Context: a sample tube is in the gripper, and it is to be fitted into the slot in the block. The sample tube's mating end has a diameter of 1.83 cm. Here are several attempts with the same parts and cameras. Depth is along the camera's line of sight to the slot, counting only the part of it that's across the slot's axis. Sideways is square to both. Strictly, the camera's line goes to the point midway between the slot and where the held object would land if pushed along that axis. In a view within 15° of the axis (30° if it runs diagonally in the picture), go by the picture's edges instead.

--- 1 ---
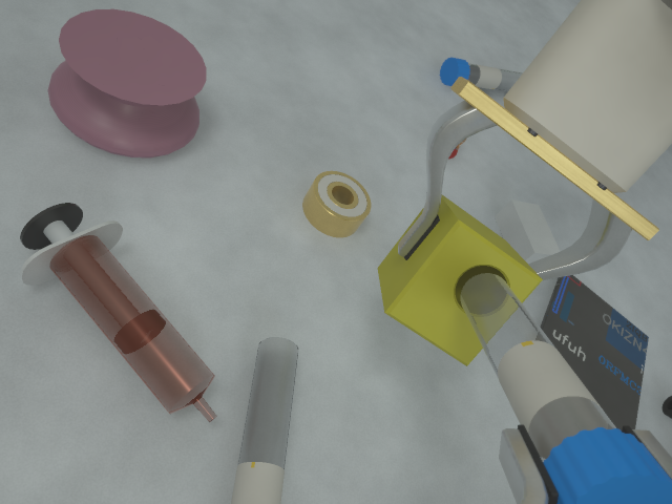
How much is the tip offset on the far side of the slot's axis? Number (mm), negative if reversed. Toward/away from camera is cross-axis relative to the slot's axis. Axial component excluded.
0.0
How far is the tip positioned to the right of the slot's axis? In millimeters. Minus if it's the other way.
0.0
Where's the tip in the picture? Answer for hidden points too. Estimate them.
(484, 295)

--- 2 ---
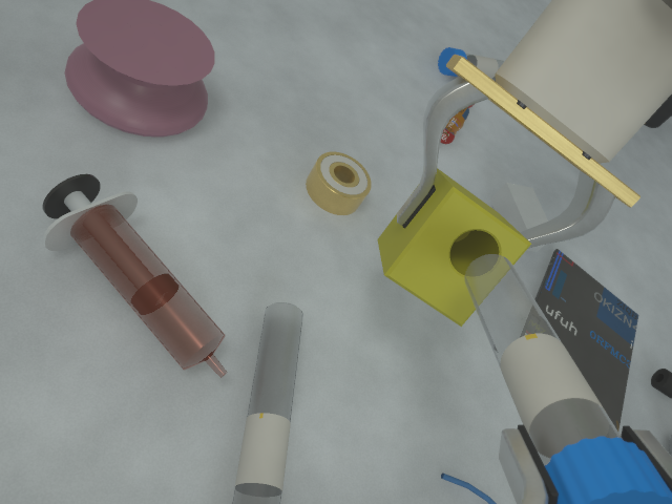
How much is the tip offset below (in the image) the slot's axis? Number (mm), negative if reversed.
+0.6
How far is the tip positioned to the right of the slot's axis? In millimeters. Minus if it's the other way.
+0.1
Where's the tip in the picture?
(489, 275)

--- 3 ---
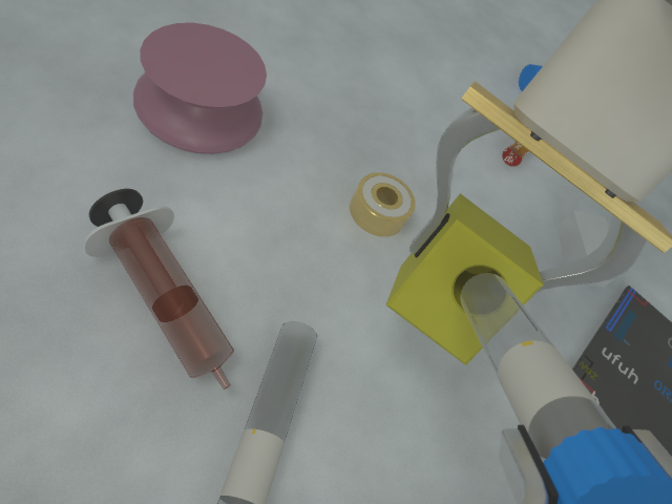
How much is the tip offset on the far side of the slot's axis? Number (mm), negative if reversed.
-1.2
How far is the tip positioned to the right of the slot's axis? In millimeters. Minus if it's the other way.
+1.7
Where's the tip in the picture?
(484, 295)

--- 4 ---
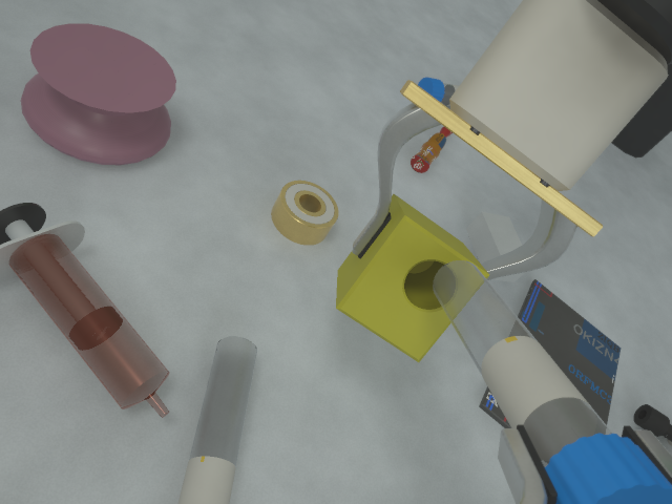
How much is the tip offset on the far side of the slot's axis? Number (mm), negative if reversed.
-0.2
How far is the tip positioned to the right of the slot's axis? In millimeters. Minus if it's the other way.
+9.3
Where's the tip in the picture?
(456, 282)

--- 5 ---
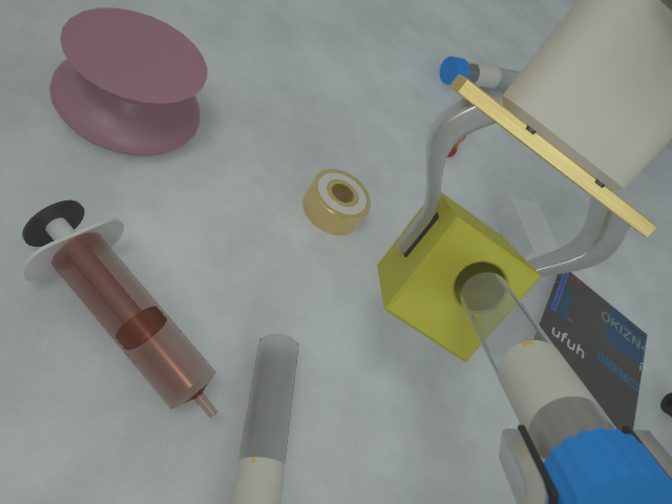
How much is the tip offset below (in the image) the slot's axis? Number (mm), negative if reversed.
+0.2
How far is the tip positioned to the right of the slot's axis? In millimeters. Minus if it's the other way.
+0.1
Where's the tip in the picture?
(484, 294)

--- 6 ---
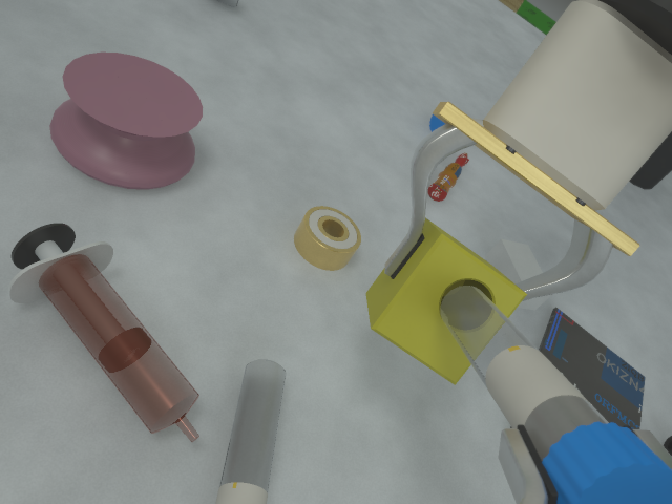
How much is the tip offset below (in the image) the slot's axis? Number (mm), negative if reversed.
-0.2
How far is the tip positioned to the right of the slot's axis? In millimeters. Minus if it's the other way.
-2.1
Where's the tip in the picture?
(463, 307)
